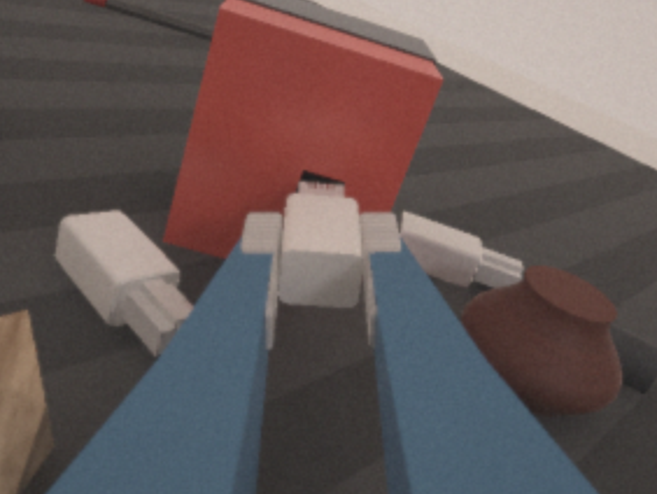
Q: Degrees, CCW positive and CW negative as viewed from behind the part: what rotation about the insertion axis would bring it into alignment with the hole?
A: -12.7°
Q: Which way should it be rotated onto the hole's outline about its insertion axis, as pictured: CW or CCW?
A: CW
